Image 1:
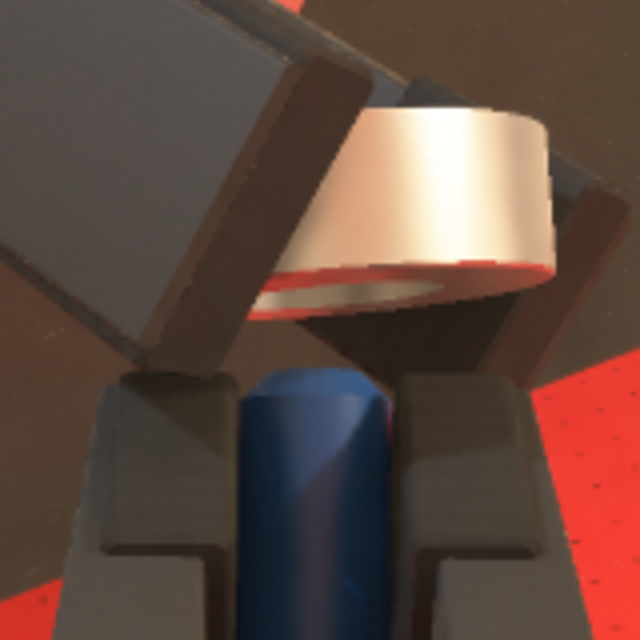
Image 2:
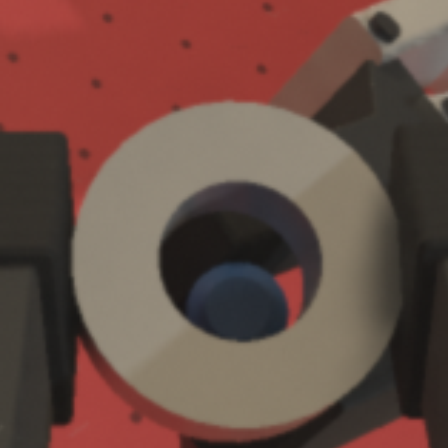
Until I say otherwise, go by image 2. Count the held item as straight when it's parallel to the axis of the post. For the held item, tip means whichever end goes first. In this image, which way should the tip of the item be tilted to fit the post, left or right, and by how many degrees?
Right, 6 degrees
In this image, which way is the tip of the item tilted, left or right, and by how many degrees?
Left, 6 degrees
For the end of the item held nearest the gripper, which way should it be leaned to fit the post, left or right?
left
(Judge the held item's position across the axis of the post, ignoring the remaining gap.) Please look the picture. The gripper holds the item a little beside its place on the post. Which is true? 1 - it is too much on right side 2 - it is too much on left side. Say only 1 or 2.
2
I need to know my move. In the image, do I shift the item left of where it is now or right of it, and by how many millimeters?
Right of it, 1.3 mm
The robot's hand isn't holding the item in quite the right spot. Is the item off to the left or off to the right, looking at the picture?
It's off to the left.
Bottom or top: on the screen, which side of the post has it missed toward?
top
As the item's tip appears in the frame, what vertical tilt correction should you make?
Tip tilted down
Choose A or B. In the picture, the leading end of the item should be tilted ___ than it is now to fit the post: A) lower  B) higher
A
